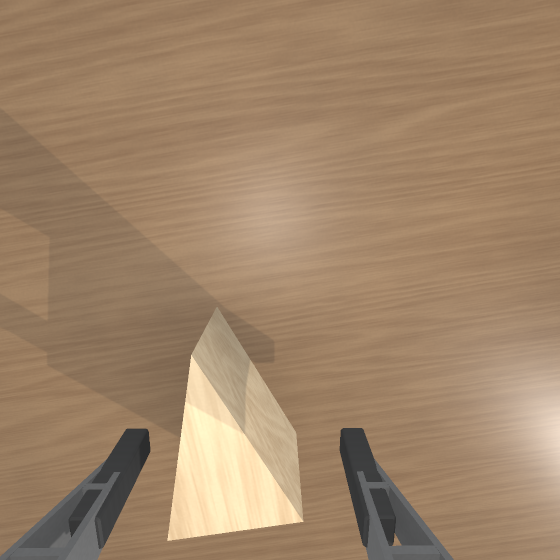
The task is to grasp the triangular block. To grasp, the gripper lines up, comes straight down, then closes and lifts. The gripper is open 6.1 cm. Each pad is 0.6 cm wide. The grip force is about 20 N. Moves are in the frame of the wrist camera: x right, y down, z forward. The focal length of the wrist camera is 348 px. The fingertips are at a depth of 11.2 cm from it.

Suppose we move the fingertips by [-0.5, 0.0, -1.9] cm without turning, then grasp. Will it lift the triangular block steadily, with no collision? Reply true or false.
false
